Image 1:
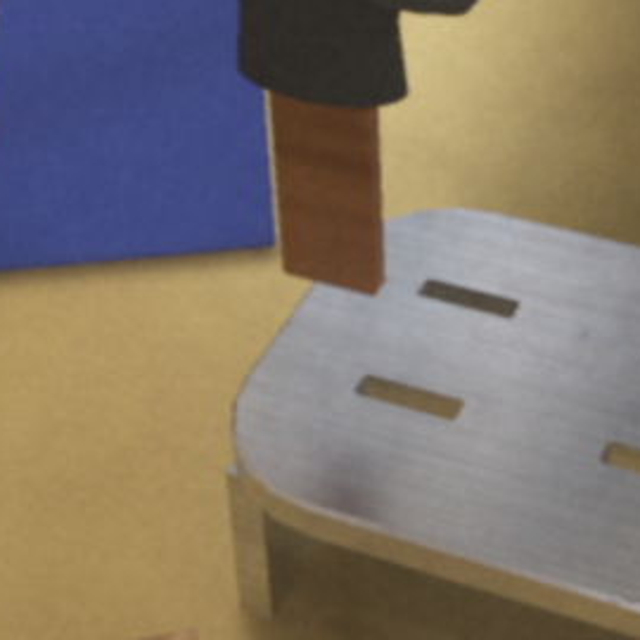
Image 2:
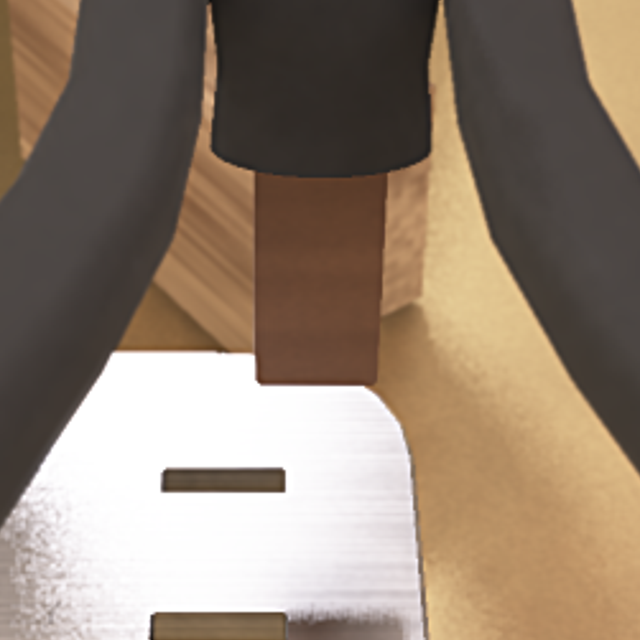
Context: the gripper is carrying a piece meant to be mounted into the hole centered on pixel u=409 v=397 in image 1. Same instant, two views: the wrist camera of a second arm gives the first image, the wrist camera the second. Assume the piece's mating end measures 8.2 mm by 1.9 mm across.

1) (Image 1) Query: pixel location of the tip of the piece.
(334, 278)
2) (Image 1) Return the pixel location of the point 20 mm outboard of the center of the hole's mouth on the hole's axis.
(402, 198)
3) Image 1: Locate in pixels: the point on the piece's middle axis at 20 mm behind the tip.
(321, 66)
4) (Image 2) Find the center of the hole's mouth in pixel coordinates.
(223, 480)
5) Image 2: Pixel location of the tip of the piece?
(315, 376)
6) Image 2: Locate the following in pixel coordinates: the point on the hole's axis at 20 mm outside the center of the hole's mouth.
(220, 258)
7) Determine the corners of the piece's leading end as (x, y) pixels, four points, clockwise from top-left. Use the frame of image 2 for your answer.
(257, 367), (373, 367), (374, 385), (257, 385)
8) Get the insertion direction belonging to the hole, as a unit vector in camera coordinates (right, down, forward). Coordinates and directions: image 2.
[-0.02, 0.82, 0.57]
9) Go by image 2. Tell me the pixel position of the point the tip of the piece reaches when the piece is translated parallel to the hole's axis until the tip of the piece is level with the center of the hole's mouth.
(313, 484)
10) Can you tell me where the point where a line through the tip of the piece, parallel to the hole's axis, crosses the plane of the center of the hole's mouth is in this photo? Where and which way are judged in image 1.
(339, 374)
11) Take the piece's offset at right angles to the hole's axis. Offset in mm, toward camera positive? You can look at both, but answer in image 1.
-3.0 mm
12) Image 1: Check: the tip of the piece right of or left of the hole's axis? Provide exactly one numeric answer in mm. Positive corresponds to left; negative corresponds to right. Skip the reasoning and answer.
+5.5
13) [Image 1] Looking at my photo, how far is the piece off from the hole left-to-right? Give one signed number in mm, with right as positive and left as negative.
-5.5 mm
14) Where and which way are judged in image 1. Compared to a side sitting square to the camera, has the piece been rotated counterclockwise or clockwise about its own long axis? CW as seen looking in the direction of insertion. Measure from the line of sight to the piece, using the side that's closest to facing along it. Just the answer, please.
clockwise
